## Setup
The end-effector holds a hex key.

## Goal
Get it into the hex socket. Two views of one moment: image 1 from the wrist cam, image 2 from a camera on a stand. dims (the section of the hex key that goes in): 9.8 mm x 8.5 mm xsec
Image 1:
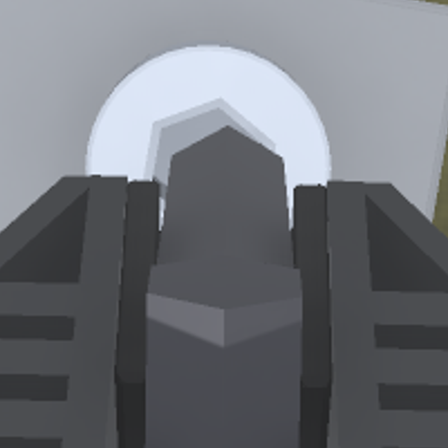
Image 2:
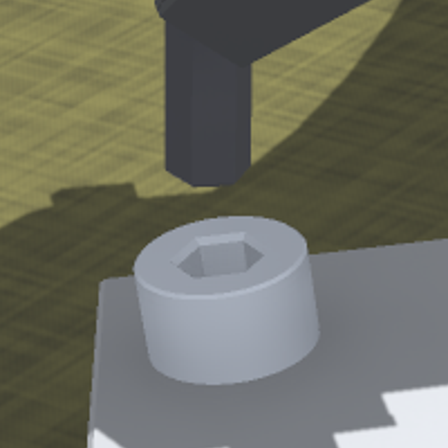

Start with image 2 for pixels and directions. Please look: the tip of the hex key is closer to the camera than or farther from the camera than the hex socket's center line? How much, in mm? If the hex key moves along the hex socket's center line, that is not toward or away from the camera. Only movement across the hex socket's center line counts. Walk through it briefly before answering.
Tip at (207,172), hex socket at (220,254)
Gap along the axis ≈ 9.9 mm
Pushed straight in, it lands at (220,249)
Its miss has a component of 5.2 px farther from the camera
Scale that way ≈ 3.91 px/mm
Offset = 5.2 / 3.91 = 1.3 mm
=> 1.3 mm farther
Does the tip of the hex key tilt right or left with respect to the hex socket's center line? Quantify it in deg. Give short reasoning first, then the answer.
Tip at (207,172)
10 mm back along its center line: (208,92)
If it were straight, that would be at (194,92)
The difference has a component of 13.5 px right
At about 8.93 px/mm, that's 13.5 / 8.93 = 1.5 mm
Its back end leans asin(1.5 / 10) = 9° that way, so its tip points left
=> 9° left
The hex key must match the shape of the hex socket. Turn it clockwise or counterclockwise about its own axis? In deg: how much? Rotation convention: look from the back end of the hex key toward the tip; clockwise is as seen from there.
9° clockwise
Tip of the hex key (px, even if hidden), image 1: (226,186)
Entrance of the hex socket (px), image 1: (208,168)
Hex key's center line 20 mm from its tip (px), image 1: (225,265)
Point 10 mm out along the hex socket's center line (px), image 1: (209,182)
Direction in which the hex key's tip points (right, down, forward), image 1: [0.03, -0.12, 0.99]
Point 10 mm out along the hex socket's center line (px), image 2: (207,176)
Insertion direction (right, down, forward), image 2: [0.07, 0.85, 0.52]
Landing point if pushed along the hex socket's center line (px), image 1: (224,172)
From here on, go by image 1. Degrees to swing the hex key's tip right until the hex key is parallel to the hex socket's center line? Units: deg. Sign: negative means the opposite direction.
-1
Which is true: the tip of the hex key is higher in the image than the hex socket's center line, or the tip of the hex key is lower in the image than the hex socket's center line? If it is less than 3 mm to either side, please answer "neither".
neither
